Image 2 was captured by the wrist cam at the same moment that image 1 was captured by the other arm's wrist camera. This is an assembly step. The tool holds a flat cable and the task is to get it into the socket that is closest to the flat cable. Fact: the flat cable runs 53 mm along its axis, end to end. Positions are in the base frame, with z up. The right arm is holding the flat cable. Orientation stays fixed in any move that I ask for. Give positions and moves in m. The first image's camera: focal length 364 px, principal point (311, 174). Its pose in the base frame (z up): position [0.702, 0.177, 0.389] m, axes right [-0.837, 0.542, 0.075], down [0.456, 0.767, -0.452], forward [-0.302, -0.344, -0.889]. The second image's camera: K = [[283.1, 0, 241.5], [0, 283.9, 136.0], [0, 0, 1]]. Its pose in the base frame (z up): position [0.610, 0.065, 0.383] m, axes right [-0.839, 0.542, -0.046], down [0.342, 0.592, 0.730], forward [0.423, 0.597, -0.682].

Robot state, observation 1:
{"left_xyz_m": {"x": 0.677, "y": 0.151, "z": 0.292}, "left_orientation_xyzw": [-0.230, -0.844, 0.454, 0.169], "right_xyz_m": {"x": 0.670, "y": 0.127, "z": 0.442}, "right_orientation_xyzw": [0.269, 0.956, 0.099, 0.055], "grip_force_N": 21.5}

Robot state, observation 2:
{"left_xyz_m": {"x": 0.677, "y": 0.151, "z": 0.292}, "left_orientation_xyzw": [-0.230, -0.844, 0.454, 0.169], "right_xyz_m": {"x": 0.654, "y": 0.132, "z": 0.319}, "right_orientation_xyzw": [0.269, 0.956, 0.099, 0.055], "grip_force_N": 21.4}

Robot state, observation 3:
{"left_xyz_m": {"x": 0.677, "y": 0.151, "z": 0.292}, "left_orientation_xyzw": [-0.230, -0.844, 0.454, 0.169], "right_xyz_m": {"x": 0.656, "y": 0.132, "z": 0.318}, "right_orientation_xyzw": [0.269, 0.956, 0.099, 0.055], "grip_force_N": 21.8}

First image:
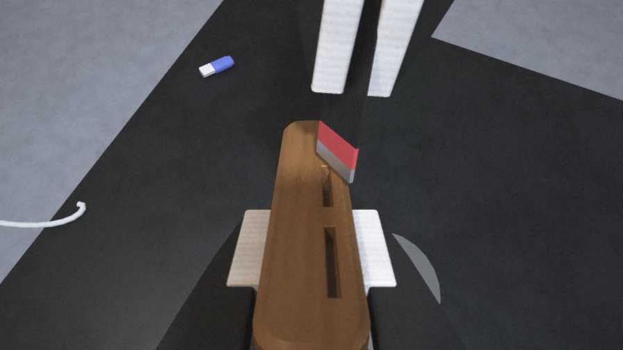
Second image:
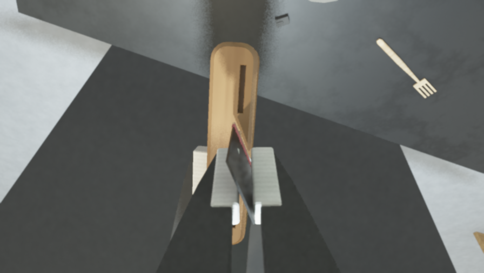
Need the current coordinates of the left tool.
{"x": 0.677, "y": 0.151, "z": 0.292}
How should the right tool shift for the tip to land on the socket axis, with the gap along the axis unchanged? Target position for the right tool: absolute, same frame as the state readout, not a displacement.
{"x": 0.660, "y": 0.135, "z": 0.321}
